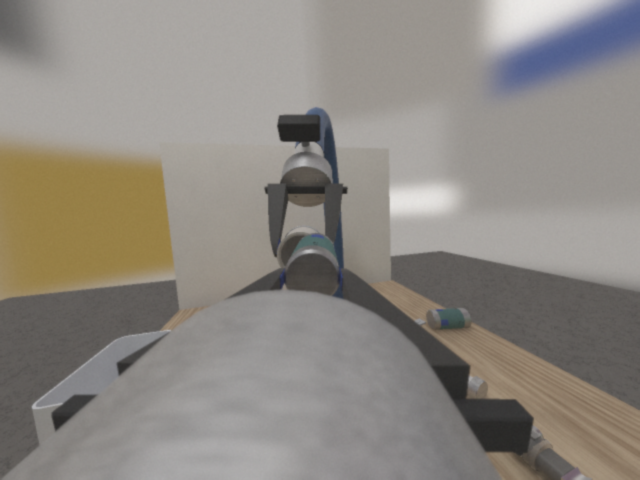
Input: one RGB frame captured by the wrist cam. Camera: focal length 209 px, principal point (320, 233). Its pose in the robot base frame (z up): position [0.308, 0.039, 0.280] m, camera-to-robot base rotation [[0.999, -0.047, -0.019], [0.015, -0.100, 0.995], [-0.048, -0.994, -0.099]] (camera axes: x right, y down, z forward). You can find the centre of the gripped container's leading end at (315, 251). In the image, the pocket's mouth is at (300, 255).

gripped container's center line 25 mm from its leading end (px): (314, 257)
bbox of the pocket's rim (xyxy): [280, 235, 320, 274]
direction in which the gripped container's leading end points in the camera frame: [0.01, -0.16, 0.99]
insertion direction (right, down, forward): [0.01, -0.16, 0.99]
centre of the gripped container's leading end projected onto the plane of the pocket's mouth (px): (315, 251)
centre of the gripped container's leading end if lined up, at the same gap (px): (300, 255)
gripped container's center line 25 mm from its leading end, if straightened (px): (314, 257)

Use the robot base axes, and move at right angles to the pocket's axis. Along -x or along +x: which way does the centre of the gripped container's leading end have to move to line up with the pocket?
-x

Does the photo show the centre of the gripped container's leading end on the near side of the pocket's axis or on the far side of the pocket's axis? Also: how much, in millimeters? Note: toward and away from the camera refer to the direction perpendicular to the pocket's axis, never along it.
near side, 10 mm

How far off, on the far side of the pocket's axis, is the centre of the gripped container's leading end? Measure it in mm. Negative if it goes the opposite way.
-10

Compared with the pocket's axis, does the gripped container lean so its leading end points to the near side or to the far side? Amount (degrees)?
0.0 deg

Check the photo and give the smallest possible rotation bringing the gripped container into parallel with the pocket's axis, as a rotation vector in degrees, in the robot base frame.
[0, 0, 0]

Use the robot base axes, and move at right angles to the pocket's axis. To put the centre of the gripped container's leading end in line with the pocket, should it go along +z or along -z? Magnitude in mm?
-z, 4 mm

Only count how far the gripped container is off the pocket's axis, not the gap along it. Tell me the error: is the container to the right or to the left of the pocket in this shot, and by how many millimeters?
To the right, 15 millimeters

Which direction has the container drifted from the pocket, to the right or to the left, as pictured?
It has drifted to the right.

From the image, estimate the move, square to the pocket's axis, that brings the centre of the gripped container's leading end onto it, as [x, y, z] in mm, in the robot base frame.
[-17.4, 0.3, -4.4]

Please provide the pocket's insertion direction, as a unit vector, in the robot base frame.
[0.00, 1.00, 0.06]
